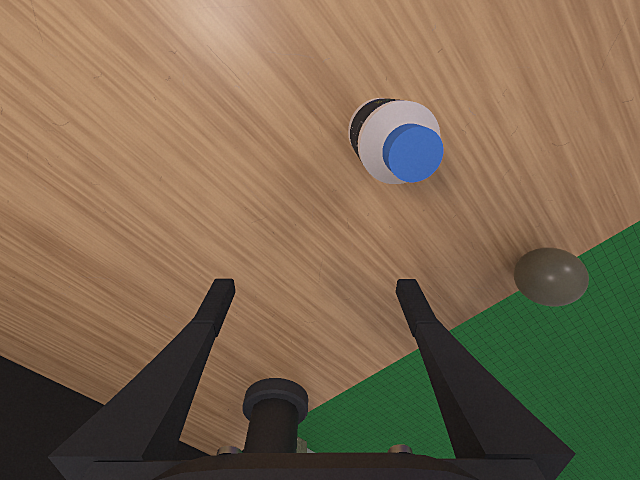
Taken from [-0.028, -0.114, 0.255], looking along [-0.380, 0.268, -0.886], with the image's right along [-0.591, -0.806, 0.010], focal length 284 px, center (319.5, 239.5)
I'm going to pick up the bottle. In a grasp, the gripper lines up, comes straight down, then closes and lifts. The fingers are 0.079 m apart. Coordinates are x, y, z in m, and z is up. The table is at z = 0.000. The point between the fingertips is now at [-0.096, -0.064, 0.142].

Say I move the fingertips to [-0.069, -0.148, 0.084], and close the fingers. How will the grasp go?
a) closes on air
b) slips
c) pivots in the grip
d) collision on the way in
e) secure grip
b
